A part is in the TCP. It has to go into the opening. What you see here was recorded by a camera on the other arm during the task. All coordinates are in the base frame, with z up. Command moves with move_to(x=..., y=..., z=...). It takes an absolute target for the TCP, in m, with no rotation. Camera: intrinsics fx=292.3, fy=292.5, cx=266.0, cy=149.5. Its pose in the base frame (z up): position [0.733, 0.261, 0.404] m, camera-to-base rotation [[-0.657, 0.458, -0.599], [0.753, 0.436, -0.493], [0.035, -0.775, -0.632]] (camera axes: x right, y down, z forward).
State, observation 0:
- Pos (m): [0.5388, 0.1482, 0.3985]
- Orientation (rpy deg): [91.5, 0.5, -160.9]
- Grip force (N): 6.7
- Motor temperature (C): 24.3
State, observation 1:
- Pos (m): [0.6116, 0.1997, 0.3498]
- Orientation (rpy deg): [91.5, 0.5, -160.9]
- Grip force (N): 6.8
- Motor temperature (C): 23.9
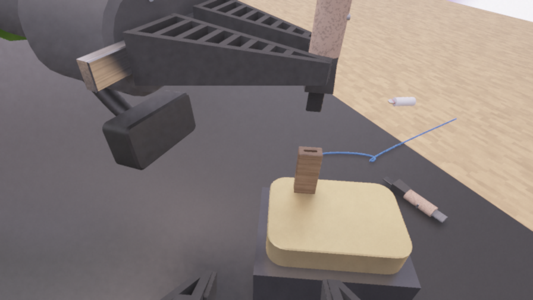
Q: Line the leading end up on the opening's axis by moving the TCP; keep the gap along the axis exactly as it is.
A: move_to(x=0.6040, y=0.1981, z=0.3498)

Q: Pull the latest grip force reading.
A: 6.8 N

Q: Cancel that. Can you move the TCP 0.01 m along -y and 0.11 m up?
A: move_to(x=0.6116, y=0.1897, z=0.4598)

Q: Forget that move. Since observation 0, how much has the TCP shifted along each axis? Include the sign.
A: [0.0728, 0.0515, -0.0487]
